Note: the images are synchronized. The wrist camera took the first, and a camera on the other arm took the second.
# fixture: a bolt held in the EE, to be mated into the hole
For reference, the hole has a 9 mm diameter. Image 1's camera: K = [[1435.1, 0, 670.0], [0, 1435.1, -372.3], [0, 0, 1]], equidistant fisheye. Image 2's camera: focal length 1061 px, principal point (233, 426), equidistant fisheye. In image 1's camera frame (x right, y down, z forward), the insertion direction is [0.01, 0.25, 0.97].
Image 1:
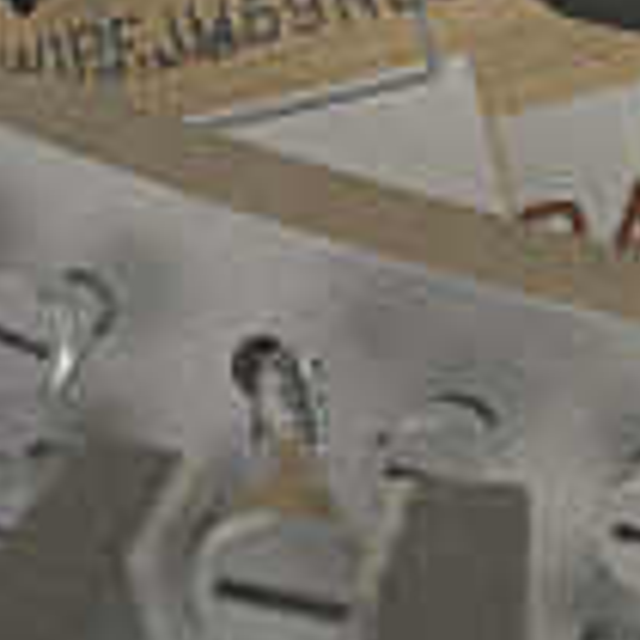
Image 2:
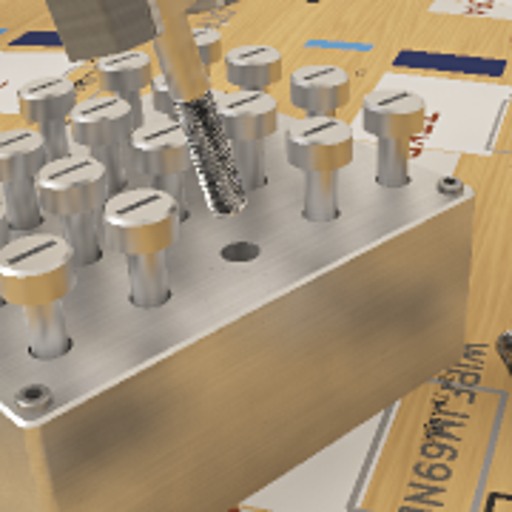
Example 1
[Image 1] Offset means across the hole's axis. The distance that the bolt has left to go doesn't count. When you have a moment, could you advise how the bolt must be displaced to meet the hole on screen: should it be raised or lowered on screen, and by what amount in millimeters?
Lowered, 4 mm
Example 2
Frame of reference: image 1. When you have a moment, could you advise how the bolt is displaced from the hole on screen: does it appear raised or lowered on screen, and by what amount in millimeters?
Raised, 4 mm
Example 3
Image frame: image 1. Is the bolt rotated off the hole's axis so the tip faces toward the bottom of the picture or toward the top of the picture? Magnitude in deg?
up, 4°
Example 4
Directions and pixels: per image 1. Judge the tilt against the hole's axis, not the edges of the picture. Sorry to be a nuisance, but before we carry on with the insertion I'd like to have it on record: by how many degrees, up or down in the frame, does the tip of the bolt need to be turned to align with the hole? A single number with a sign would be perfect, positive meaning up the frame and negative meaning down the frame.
-4°
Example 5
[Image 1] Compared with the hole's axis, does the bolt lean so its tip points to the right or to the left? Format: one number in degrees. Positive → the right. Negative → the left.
-14
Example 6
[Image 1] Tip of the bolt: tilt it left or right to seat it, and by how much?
Right by 14°
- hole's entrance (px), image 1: (265, 369)
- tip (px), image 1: (292, 377)
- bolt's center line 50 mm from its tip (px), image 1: (283, 569)
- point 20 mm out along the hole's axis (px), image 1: (215, 410)
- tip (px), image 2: (228, 206)
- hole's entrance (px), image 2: (240, 252)
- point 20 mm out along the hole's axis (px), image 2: (235, 170)
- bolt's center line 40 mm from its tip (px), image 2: (173, 41)
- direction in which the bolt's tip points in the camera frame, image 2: [0.25, 0.64, 0.73]
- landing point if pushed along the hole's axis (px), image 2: (233, 272)
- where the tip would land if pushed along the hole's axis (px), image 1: (327, 345)
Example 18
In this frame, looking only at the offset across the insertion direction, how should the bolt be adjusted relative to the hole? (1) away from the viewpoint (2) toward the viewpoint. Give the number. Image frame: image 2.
1
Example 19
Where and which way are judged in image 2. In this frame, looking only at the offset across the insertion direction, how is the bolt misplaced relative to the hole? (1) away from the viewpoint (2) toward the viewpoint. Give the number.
2
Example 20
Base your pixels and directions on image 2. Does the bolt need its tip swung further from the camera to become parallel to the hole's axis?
no
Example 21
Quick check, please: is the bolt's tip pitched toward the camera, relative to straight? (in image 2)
No
